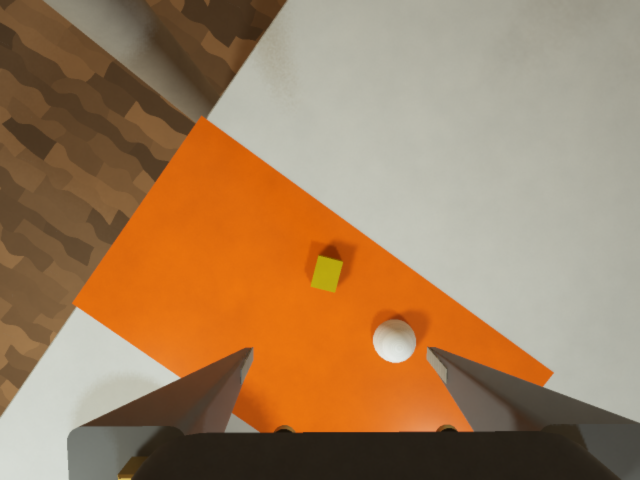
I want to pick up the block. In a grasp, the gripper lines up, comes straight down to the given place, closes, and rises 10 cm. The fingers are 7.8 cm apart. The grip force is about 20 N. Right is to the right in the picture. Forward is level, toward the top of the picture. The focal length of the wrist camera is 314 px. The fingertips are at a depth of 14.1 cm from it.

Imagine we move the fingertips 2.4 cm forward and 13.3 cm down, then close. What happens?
It's held firmly, and lifts cleanly.
